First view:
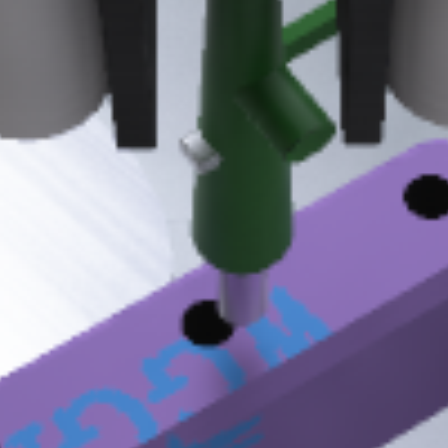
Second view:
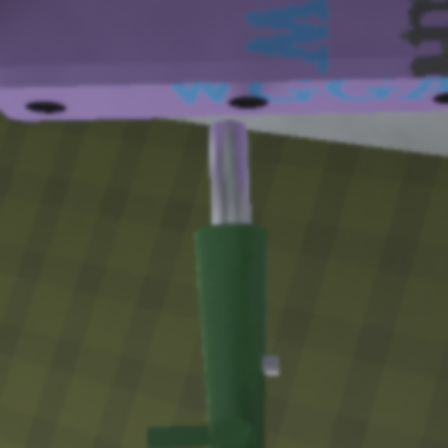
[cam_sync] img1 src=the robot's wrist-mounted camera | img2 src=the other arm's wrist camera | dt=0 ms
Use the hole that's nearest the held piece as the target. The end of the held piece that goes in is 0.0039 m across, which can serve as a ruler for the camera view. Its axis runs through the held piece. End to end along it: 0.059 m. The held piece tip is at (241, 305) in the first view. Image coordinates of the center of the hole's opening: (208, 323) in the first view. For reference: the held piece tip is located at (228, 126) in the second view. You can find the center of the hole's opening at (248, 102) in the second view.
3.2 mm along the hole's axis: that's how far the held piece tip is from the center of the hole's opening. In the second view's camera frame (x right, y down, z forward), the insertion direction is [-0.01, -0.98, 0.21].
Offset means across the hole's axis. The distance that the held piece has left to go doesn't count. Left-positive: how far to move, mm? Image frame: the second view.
-2.1 mm
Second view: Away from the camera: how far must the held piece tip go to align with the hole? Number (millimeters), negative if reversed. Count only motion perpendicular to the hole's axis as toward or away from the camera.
1.7
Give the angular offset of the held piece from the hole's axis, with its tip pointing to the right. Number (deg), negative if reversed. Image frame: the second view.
-1
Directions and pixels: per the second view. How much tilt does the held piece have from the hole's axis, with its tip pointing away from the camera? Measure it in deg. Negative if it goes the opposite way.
4
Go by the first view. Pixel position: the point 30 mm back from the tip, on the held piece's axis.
(243, 90)
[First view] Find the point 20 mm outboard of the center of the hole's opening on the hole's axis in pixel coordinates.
(200, 175)
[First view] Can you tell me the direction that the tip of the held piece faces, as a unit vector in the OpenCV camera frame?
[0.00, 0.43, 0.90]
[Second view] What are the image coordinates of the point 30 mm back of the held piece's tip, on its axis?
(236, 411)
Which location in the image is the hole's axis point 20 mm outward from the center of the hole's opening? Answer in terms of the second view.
(249, 286)
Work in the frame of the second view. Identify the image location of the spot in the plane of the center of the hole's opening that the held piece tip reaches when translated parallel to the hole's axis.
(228, 97)
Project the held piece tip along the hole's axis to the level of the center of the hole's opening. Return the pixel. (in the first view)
(242, 327)
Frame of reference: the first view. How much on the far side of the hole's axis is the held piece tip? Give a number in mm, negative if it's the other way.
-0.5
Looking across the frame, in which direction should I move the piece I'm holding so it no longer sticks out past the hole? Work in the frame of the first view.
To the left.
